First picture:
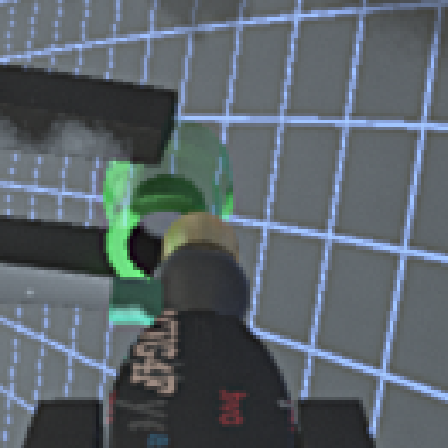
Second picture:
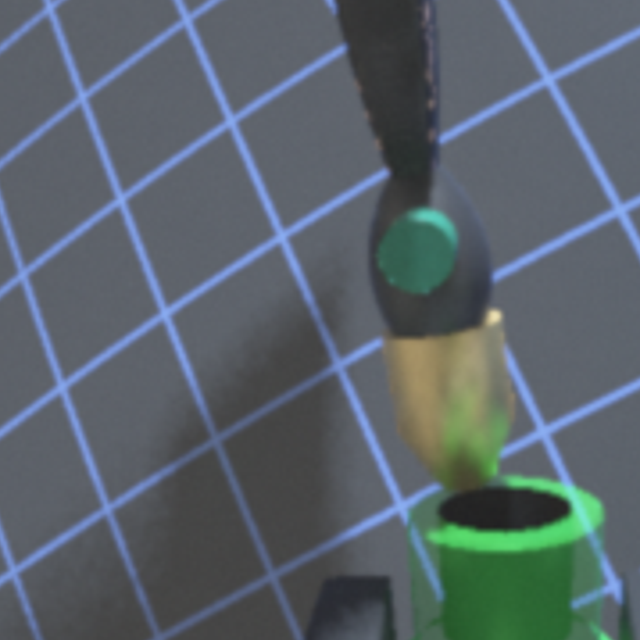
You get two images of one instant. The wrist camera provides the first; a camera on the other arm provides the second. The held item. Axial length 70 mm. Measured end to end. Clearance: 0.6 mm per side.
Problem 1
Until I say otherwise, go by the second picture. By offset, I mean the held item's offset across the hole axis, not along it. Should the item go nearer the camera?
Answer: Yes
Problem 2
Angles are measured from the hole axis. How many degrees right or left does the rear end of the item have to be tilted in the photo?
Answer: 6.8° right.
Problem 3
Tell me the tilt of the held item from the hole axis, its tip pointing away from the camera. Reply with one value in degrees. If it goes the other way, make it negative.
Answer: +0.4
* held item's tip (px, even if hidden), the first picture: (200, 231)
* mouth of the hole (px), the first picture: (165, 246)
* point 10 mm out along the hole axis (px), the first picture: (163, 287)
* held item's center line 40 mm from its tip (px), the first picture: (200, 390)
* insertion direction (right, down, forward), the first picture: [0.02, -0.70, 0.72]
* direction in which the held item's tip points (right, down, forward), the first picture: [0.03, -0.61, 0.79]
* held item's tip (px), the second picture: (465, 481)
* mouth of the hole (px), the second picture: (505, 508)
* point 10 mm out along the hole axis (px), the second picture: (502, 389)
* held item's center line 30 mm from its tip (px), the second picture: (408, 127)
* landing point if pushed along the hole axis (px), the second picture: (466, 490)
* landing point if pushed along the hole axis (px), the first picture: (200, 228)
